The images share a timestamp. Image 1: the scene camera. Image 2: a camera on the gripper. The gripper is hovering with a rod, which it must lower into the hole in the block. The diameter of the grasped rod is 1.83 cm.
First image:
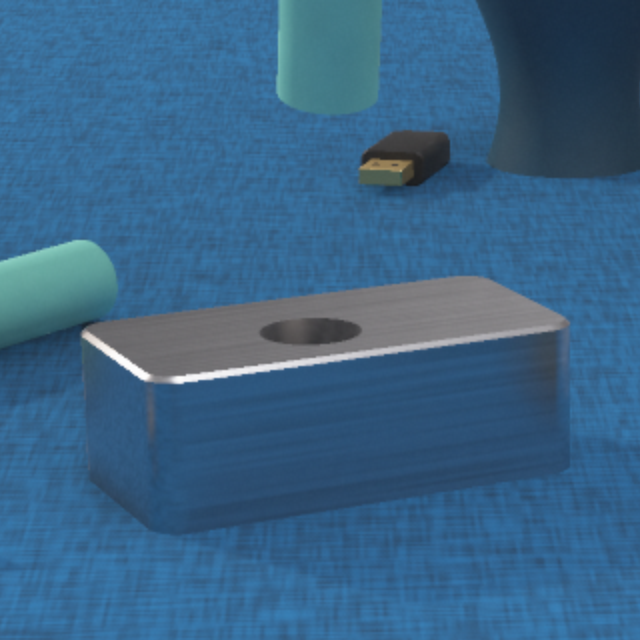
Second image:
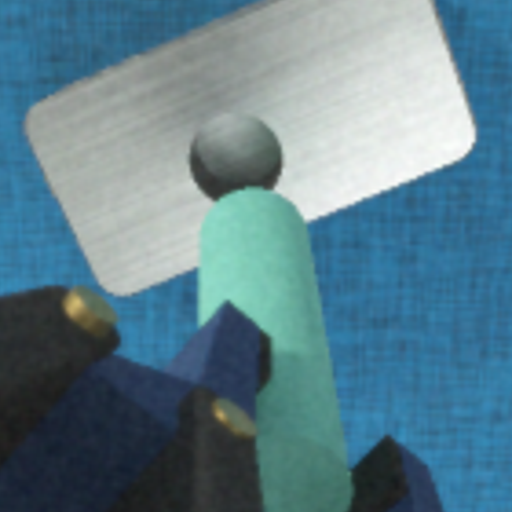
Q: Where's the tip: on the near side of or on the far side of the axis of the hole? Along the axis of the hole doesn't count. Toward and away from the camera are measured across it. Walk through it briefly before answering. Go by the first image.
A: Tip at [327, 93], hole at [310, 331]
Gap along the axis ≈ 46.0 mm
Pushed straight in, it lands at [334, 338]
Its miss has a component of 7.8 px to the near side
Scale that way ≈ 1.41 px/mm
Offset = 7.8 / 1.41 = 5.5 mm
=> near side
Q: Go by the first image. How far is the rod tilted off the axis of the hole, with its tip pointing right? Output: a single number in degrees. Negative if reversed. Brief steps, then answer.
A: Tip at [327, 93]
10 mm back along its center line: [329, 42]
If it were straight, that would be at [326, 38]
The difference has a component of 3.1 px right
At about 5.57 px/mm, that's 3.1 / 5.57 = 0.6 mm
Its tail end leans asin(0.6 / 10) = 3° that way, so its tip points left
=> -3
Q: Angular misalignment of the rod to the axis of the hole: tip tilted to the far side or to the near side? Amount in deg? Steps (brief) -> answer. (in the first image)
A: If it were straight, the rod would be seen about 79° from end-on
It's seen about 66° from end-on
Its tail end leans 79 - 66 = 13° to the near side, so its tip points to the far side
=> 13° to the far side
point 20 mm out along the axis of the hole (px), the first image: [307, 227]
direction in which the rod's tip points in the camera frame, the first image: [-0.08, 0.85, 0.52]
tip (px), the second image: [253, 238]
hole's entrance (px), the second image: [236, 160]
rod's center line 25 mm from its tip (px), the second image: [260, 313]
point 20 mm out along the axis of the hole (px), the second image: [232, 178]
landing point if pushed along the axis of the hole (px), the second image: [258, 187]
